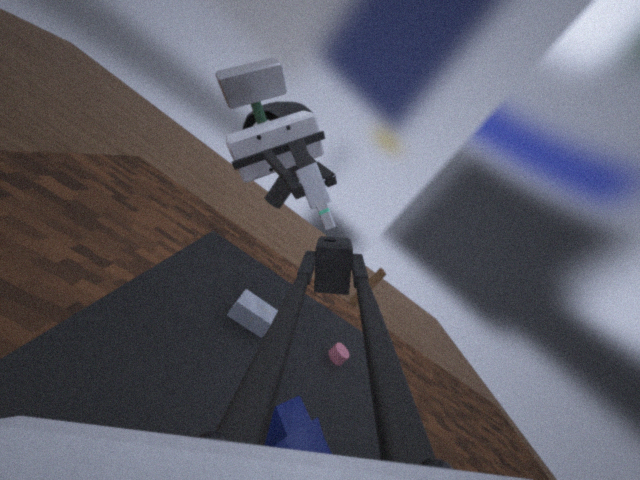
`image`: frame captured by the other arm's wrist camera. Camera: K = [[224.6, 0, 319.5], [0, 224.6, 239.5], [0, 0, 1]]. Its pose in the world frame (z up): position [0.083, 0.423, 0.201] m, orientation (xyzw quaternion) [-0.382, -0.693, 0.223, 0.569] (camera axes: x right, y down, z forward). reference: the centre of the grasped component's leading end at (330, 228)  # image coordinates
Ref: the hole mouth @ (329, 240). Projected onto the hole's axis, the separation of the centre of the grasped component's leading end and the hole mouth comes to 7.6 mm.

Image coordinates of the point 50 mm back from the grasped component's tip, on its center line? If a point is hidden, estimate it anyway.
(304, 162)
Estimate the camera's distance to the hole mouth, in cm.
15.9 cm
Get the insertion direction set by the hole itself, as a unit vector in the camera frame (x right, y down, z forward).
[-0.04, 0.96, 0.28]
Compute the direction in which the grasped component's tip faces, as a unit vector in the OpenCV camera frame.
[0.37, 0.93, 0.06]
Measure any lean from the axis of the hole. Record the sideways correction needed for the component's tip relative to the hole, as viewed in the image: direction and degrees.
Left, 25.0°
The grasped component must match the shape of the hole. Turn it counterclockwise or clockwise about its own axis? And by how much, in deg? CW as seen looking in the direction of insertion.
Unclear from this view: probably between 17.0° clockwise and 24.0° counterclockwise. A closer look or another angle would help.
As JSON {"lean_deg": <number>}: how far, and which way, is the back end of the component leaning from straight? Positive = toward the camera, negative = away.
{"lean_deg": -11.5}
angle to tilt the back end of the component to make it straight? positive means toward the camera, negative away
+11.5°
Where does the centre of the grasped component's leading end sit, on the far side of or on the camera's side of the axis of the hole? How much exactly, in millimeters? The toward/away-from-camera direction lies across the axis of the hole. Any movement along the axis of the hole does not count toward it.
Unclear from this view: somewhere between 5.0 mm to the camera's side and 6.0 mm to the far side. I'd look again from closer, or from another side.
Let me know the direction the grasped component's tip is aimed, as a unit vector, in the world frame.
[0.18, 0.86, -0.47]
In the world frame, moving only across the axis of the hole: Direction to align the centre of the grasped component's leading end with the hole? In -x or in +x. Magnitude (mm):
Unclear from this view: probably between 2.0 mm +x and 13.0 mm +x. I'd look again from closer, or from another side.
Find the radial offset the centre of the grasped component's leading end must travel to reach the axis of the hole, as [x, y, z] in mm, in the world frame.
[4.2, 0.0, 0.0]
